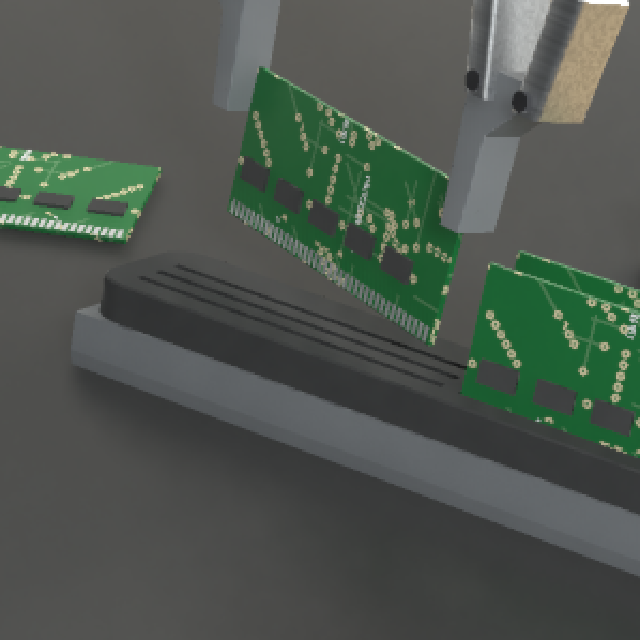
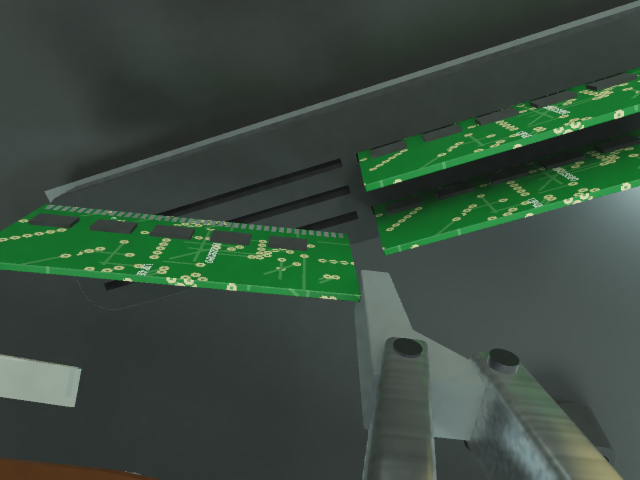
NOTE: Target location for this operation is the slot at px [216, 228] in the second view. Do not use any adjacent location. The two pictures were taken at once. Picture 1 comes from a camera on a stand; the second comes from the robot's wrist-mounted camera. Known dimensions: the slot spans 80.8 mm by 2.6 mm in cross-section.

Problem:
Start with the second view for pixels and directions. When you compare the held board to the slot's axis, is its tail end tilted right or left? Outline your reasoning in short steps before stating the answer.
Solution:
Leading end at [199, 221]
30 mm back along its center line: [171, 267]
If it were straight, that would be at [164, 270]
The difference has a component of 7.3 px right
At about 4.67 px/mm, that's 7.3 / 4.67 = 1.6 mm
Its tail end leans asin(1.6 / 30) = 3° that way, so its leading end points left
Answer: right

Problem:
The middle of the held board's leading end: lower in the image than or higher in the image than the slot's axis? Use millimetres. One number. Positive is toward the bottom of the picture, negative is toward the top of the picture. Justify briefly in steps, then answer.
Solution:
Leading end at [199, 221], slot at [216, 228]
Gap along the axis ≈ 10.7 mm
Pushed straight in, it lands at [208, 209]
Its miss has a component of 19.2 px toward the top of the picture
Scale that way ≈ 3.26 px/mm
Offset = 19.2 / 3.26 = 5.9 mm
Answer: -5.9

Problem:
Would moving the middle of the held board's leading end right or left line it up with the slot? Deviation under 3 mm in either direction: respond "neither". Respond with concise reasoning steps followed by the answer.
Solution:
Leading end at [199, 221], slot at [216, 228]
Gap along the axis ≈ 10.7 mm
Pushed straight in, it lands at [208, 209]
Its miss has a component of 6.4 px left
Scale that way ≈ 3.43 px/mm
Offset = 6.4 / 3.43 = 1.9 mm
Answer: neither

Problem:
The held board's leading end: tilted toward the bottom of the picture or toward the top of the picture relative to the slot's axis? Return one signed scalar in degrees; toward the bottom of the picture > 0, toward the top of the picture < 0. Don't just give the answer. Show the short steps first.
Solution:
Leading end at [199, 221]
30 mm back along its center line: [171, 267]
If it were straight, that would be at [164, 270]
The difference has a component of 2.5 px toward the top of the picture
At about 4.29 px/mm, that's 2.5 / 4.29 = 0.6 mm
Its tail end leans asin(0.6 / 30) = 1° that way, so its leading end points toward the bottom of the picture
Answer: +1

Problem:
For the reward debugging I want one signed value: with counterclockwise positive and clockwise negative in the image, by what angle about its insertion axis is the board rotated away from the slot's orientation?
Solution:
-24°

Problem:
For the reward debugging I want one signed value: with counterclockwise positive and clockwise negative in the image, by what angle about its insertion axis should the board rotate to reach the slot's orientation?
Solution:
24°
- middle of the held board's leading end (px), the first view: [325, 275]
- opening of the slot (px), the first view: [304, 323]
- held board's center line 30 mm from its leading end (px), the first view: [355, 153]
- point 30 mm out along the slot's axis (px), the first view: [327, 200]
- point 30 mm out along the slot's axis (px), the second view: [189, 273]
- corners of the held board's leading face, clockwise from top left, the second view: [53, 204], [340, 232], [339, 238], [53, 210]
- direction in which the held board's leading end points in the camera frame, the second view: [-0.03, -0.36, 0.93]
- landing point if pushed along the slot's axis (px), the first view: [317, 318]

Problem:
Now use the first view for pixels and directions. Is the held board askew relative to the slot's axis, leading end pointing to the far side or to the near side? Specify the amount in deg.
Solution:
far side, 1°

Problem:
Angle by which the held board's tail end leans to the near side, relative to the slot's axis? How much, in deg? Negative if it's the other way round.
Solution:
+1
